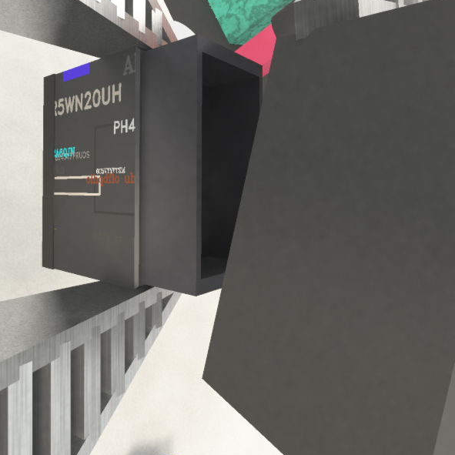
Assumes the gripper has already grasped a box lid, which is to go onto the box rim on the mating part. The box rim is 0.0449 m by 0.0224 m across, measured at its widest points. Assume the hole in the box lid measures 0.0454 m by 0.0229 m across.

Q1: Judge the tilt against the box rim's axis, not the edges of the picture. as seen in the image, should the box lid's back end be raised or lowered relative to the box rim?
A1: it should be raised.
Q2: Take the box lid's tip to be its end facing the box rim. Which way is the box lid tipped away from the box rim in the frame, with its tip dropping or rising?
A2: rising
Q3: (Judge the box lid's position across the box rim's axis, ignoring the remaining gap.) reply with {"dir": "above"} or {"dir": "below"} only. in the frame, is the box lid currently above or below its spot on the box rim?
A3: {"dir": "below"}
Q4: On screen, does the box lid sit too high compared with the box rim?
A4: No
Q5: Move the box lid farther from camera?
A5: Yes
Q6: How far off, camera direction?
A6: 3.1 mm too close to the camera.
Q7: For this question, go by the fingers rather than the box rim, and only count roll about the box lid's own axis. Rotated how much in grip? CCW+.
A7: -21°
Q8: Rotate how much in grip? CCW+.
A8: +21°
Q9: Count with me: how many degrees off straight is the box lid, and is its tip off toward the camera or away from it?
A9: 16 degrees, away from the camera.
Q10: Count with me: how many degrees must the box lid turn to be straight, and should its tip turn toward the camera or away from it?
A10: 16 degrees, toward the camera.
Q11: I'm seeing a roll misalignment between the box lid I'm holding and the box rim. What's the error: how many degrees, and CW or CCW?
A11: 8° CW
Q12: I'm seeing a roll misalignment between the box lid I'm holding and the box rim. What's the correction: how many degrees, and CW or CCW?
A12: 8° CCW
